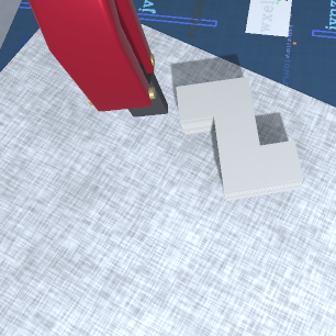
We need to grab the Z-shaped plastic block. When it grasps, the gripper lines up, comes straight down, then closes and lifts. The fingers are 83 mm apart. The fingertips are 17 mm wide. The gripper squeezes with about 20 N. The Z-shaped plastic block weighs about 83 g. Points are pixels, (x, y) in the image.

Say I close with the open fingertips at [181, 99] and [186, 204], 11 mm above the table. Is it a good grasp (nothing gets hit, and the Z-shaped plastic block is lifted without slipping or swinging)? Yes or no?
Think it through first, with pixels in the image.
Way in: a finger hits the Z-shaped plastic block at [189, 90].
Answer: No
